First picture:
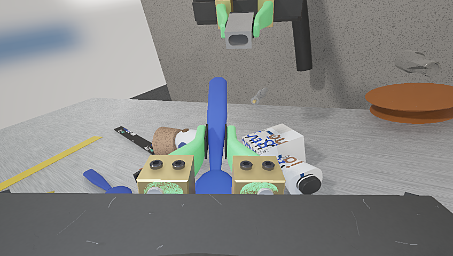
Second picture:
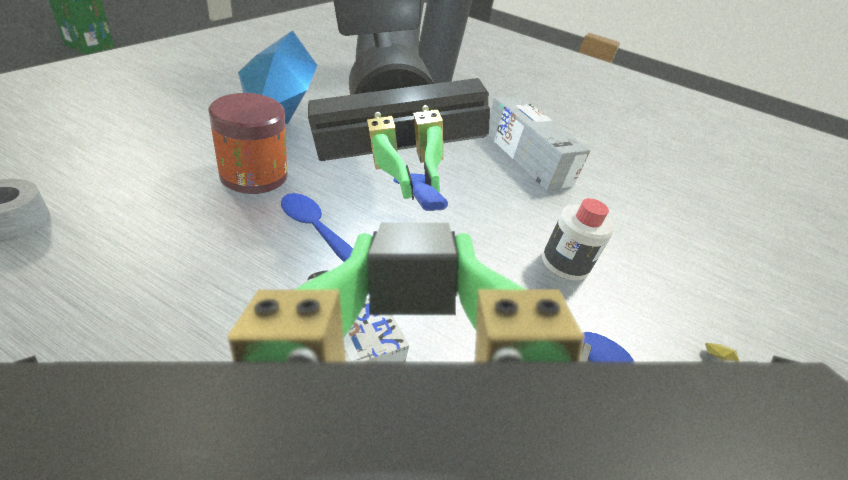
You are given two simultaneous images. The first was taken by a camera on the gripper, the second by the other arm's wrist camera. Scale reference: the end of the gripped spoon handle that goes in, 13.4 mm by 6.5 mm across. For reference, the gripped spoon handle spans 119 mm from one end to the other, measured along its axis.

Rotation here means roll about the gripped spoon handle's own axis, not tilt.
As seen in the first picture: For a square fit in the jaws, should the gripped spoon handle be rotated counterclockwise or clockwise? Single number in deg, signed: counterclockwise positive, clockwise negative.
-5

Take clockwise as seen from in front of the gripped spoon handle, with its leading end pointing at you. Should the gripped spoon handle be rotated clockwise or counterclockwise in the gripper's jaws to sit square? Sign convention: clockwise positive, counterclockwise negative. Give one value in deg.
-5
